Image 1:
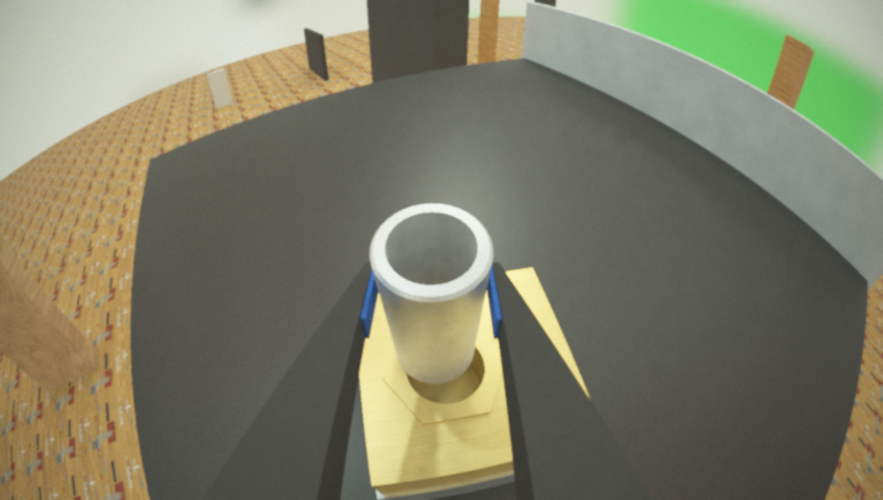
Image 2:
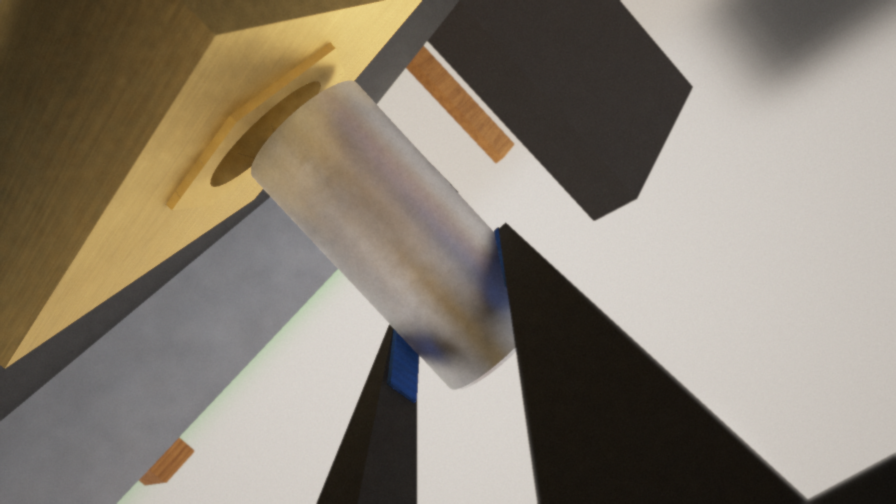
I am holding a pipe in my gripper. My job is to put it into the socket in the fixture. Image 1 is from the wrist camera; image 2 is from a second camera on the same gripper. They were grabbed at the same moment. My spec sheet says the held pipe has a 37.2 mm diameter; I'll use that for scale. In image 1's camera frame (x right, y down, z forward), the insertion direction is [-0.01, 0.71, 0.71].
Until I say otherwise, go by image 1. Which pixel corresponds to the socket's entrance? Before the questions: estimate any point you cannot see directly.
[445, 367]

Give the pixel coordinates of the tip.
[435, 346]

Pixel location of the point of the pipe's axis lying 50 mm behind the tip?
[432, 292]

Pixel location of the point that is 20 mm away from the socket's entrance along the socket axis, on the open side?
[446, 346]

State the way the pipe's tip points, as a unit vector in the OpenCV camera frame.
[0.00, 0.61, 0.79]

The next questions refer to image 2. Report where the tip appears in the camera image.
[306, 131]

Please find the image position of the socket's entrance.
[267, 134]

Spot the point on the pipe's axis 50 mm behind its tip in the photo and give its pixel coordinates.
[434, 268]

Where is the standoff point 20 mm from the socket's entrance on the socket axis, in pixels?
[324, 191]

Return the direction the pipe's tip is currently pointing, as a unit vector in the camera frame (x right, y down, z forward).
[-0.68, -0.73, -0.02]

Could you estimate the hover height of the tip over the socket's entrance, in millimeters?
5.1 mm

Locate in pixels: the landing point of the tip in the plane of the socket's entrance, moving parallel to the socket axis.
[292, 117]

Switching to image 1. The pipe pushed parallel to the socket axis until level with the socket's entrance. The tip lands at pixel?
[435, 351]

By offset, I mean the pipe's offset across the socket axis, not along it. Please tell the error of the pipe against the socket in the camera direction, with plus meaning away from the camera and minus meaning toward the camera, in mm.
+8.4 mm

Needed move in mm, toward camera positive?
8.4 mm

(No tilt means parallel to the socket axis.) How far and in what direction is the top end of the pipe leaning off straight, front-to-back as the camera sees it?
7.2° toward the camera

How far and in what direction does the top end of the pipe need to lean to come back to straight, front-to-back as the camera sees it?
7.2° away from the camera

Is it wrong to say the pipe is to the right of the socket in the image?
Yes

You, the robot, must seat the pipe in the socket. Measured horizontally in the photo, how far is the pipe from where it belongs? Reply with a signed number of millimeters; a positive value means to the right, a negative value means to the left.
-5.1 mm

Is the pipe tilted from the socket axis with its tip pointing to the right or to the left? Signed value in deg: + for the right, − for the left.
0.5

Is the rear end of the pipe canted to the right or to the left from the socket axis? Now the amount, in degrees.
Left, 0.5°
